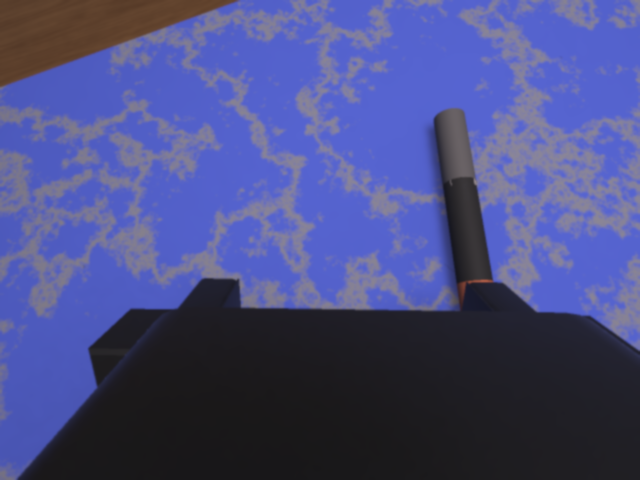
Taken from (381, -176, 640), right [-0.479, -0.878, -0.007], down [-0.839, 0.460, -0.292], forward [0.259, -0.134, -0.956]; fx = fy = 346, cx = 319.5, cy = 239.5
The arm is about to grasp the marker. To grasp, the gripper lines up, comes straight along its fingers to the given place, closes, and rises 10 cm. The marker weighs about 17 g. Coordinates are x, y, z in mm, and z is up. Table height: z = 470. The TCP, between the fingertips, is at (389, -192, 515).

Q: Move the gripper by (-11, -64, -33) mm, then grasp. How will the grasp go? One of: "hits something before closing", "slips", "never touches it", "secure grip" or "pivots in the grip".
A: secure grip

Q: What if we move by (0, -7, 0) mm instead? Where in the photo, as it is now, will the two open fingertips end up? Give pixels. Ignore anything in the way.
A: (259, 291) and (478, 294)

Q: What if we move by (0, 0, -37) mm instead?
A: (259, 311) and (430, 313)

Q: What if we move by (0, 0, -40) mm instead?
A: (260, 312) and (429, 314)

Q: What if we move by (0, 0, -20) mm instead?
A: (251, 307) and (443, 309)

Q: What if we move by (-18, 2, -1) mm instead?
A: (257, 349) and (486, 353)
